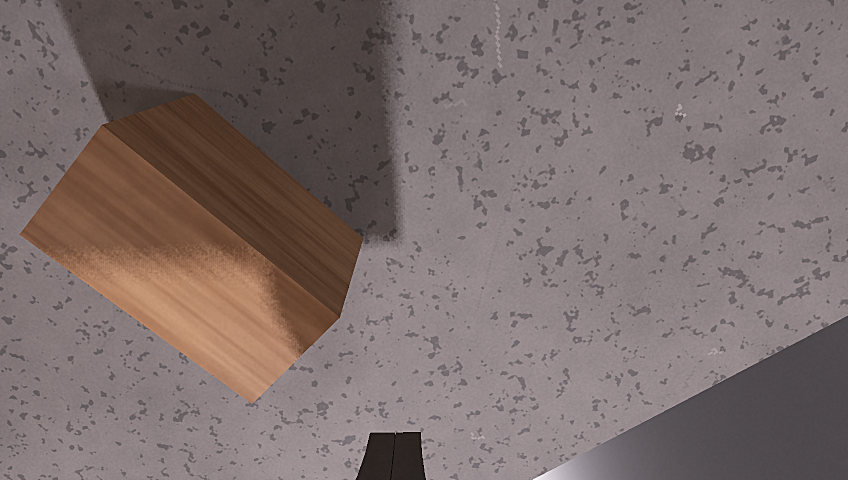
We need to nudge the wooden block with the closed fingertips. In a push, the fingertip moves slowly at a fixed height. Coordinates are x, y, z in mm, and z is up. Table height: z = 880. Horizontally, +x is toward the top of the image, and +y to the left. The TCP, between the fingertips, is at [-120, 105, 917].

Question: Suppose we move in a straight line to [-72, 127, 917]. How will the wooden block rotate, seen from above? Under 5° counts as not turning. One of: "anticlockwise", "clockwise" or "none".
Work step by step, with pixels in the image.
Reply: The push goes from [397, 458] to [284, 273].
In the image, it goes mostly up.
The center of mass is at [221, 236]. Projected to the push's height, it's at [197, 262].
The push's line passes right of the center of mass.
Pushing up, right of the center of mass, turns it counterclockwise.
Answer: anticlockwise
